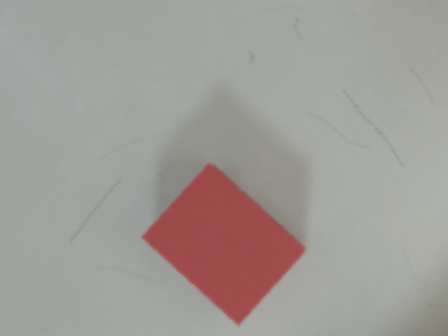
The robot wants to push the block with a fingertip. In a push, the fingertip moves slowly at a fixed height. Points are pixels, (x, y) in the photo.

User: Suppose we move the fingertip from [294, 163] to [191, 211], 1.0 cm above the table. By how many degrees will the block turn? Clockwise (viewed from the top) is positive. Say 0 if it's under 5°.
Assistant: -42
